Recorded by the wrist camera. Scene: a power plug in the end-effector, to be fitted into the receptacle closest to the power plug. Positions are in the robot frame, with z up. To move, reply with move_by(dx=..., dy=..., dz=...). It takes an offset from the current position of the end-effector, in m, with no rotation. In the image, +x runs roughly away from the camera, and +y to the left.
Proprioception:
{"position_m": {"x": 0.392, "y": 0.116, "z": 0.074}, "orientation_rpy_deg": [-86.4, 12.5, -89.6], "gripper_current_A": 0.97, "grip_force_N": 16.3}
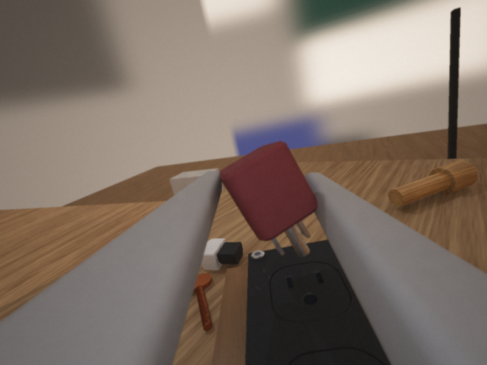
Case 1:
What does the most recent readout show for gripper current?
0.97 A

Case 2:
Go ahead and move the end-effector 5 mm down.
move_by(dx=0.000, dy=0.000, dz=-0.005)

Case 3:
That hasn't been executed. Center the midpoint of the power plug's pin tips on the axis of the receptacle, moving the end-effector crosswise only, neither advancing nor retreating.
move_by(dx=-0.002, dy=0.000, dz=0.000)
